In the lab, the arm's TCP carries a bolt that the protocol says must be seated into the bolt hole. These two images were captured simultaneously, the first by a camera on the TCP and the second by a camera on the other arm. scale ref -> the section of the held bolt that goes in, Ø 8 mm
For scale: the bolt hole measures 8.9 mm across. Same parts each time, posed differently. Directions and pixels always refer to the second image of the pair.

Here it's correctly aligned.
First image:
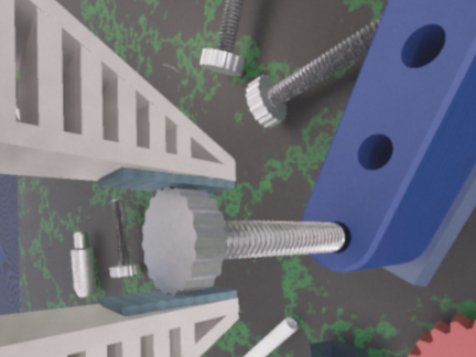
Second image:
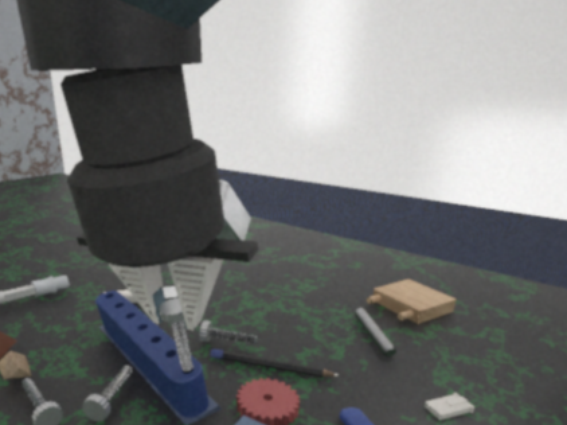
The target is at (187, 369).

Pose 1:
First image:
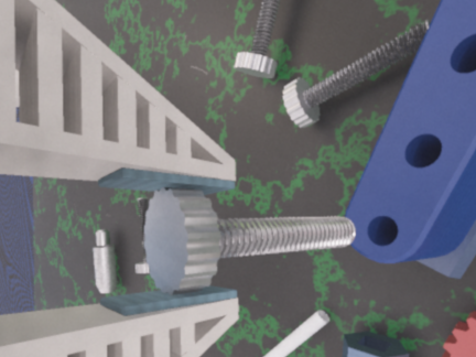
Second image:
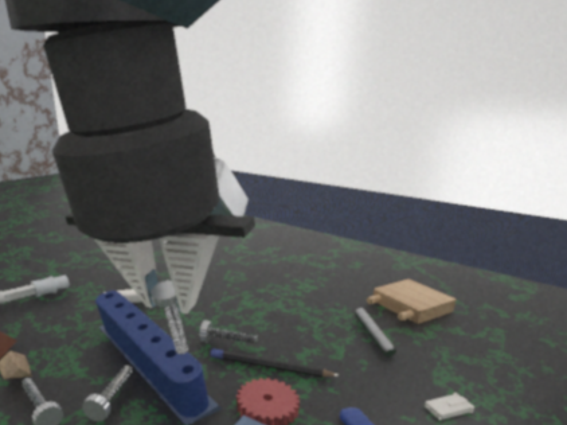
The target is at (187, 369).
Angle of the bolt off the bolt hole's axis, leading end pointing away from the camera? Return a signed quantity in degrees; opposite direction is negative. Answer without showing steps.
5
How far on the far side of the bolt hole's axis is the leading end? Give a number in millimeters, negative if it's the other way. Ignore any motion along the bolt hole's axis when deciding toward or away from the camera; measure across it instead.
-1
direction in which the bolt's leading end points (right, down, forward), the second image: [0.16, 0.81, 0.57]

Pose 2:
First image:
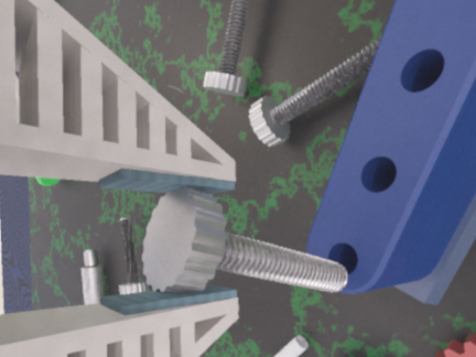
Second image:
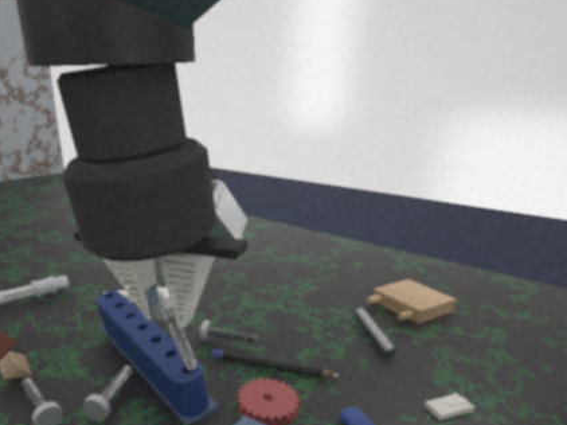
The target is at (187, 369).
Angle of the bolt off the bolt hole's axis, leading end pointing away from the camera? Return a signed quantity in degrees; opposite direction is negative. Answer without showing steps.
-8
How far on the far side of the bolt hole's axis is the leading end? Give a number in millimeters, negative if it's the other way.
-3
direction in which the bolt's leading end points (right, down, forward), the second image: [0.34, 0.86, 0.37]

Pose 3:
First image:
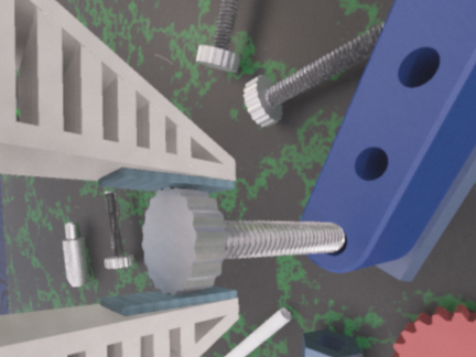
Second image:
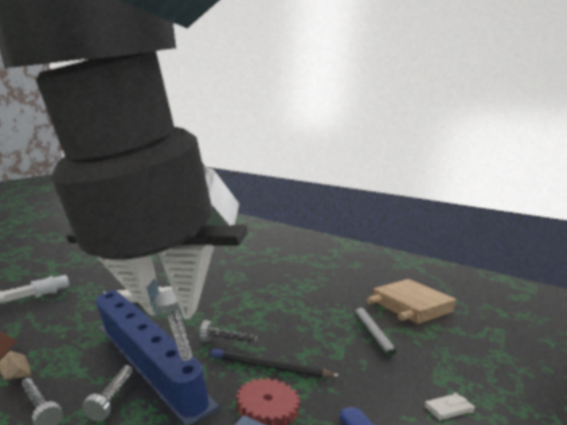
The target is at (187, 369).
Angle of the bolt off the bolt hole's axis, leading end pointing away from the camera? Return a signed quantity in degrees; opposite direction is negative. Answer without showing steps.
1
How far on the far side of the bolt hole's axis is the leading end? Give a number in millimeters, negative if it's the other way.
4
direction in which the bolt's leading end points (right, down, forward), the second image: [0.21, 0.84, 0.51]

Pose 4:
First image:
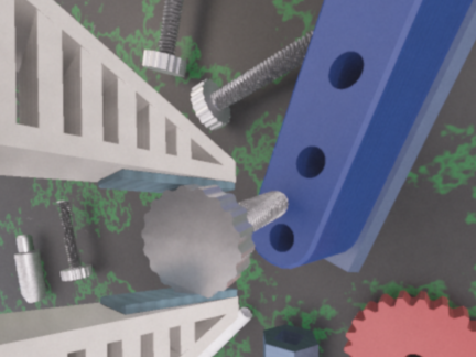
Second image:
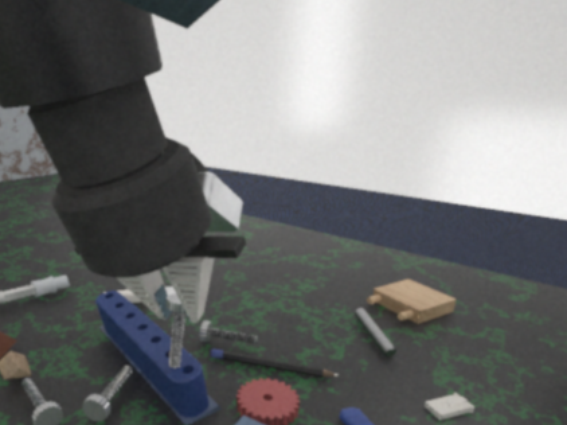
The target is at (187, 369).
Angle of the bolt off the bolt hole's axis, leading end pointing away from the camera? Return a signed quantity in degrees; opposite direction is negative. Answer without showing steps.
-7
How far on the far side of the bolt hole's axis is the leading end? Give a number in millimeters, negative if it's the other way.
6
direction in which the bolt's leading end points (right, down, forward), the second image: [-0.11, 0.93, 0.34]
